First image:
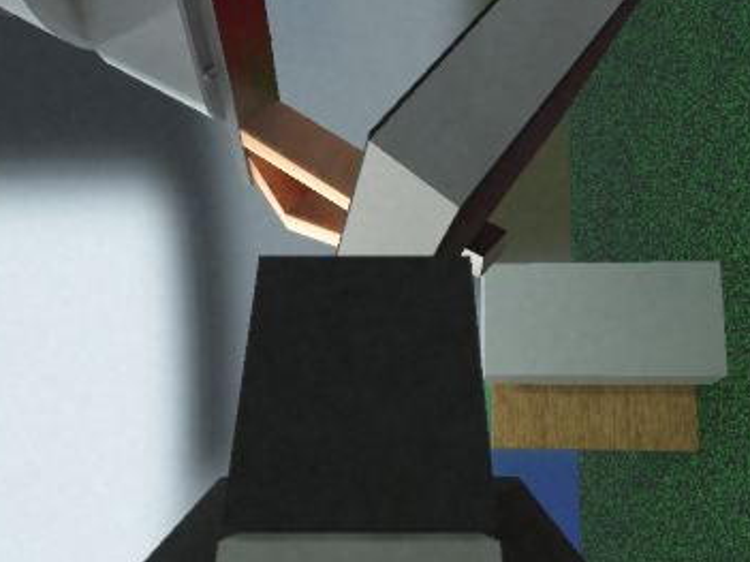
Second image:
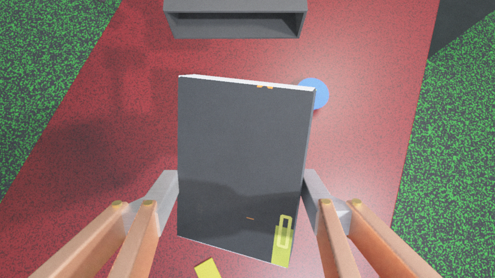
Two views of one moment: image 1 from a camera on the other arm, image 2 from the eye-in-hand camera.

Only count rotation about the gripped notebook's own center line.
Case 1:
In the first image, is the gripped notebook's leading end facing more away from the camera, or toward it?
toward

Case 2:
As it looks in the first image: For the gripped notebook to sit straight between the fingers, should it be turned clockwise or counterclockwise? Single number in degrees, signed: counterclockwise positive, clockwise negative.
18

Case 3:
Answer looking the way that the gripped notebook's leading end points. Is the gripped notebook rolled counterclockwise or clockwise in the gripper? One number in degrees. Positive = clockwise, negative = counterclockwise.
-18

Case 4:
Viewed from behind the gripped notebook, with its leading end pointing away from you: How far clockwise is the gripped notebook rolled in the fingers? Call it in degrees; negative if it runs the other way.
-18
